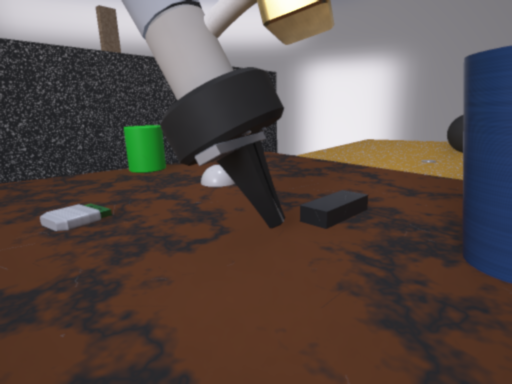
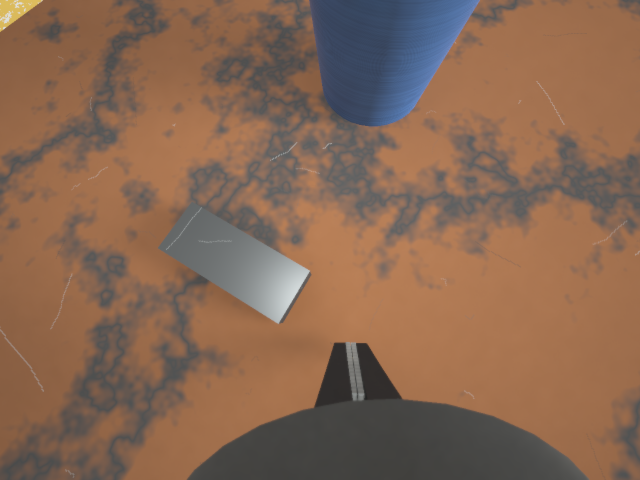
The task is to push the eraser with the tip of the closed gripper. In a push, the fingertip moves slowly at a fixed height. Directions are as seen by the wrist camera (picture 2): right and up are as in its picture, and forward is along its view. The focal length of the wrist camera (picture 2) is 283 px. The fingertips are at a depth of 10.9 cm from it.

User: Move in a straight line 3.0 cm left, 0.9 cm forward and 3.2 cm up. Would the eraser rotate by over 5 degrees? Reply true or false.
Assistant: true

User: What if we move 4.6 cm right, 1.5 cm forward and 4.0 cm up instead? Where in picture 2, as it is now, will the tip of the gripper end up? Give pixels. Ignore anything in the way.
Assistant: (450, 246)

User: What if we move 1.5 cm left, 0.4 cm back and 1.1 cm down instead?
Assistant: (310, 384)
